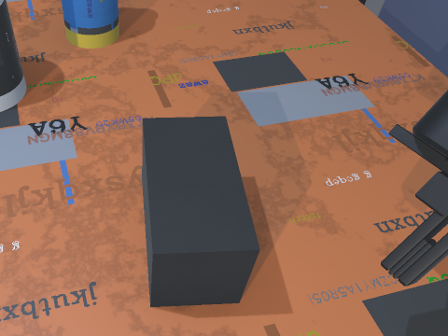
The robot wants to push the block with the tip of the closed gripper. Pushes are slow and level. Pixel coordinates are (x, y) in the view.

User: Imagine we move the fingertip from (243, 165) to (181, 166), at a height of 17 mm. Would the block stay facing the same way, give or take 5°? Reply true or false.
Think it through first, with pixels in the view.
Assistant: In the view, it goes mostly left.
The center of mass is at (189, 208). Projected to the push's height, it's at (187, 220).
The push's line passes above the center of mass.
Pushing left, above the center of mass, turns it counterclockwise.
Answer: false
